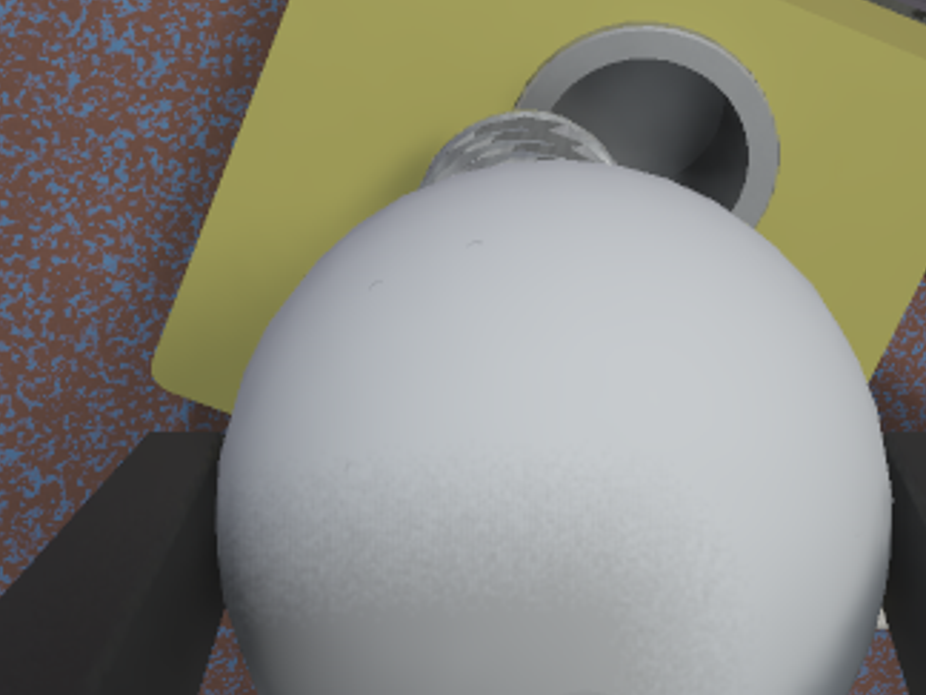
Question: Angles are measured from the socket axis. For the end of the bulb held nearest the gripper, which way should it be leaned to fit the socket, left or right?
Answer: left
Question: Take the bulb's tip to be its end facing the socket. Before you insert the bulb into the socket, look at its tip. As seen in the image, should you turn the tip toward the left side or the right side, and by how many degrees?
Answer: The right side, 4 degrees
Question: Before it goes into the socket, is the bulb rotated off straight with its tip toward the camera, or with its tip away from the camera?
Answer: It's rotated with its tip toward the camera.
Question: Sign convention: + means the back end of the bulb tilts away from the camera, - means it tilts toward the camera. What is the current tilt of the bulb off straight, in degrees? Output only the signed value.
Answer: +2
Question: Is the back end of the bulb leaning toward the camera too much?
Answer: No
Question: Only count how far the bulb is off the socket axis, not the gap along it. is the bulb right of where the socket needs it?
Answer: no
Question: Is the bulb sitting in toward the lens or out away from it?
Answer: out
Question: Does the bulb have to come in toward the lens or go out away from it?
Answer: in
